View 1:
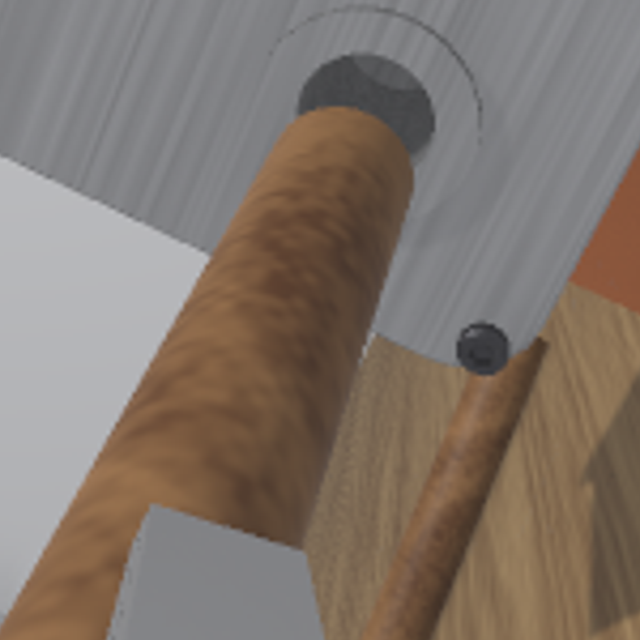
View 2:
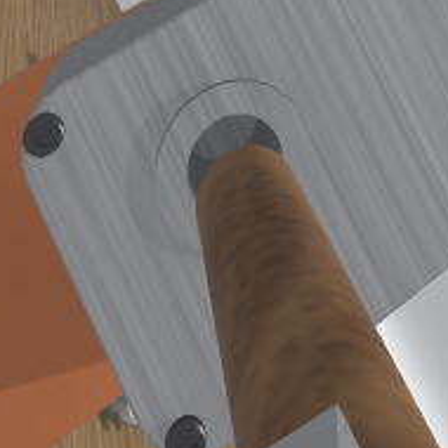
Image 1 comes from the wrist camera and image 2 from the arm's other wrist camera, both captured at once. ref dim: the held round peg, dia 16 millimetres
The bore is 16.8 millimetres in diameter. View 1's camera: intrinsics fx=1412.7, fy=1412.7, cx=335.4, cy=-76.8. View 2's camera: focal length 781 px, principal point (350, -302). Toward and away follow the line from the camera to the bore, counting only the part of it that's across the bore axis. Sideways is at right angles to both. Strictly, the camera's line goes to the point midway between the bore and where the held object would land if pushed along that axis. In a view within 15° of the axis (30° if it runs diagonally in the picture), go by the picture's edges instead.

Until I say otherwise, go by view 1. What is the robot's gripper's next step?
It's lined up and straight, so slide it straight in.
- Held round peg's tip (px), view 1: (341, 175)
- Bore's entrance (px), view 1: (365, 119)
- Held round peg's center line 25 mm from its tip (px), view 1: (291, 290)
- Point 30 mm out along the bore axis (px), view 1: (314, 235)
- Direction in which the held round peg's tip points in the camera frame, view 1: [0.19, -0.25, 0.95]
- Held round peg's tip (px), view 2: (247, 201)
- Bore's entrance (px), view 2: (235, 166)
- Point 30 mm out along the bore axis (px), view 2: (261, 240)
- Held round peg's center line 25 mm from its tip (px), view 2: (273, 278)
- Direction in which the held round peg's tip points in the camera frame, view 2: [-0.26, 0.22, 0.94]
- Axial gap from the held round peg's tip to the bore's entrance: 16 mm
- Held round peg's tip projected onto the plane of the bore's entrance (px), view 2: (235, 166)
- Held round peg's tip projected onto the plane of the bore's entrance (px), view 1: (365, 119)
